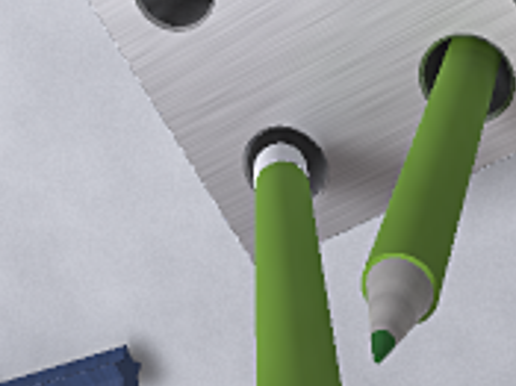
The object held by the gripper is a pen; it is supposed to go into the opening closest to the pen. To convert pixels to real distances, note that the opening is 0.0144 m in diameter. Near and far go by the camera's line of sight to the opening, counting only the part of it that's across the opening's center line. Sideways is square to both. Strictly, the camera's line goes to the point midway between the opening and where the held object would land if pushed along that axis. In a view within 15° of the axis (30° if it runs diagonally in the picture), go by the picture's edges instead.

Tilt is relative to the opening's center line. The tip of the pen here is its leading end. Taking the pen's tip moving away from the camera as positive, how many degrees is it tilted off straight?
18°
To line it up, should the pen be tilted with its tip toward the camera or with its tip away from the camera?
Tilt it 18° with its tip toward the camera.
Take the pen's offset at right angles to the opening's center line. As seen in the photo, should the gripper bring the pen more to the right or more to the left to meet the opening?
It should bring it more to the right.
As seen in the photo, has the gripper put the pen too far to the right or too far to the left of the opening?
It has put it too far to the left.
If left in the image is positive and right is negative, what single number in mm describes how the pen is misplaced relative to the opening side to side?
+0.8 mm
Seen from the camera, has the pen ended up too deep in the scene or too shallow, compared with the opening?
Too shallow
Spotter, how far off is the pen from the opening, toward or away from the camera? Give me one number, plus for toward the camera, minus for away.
+1.2 mm
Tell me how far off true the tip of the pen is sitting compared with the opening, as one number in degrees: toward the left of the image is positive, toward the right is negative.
10°
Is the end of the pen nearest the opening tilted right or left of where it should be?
left
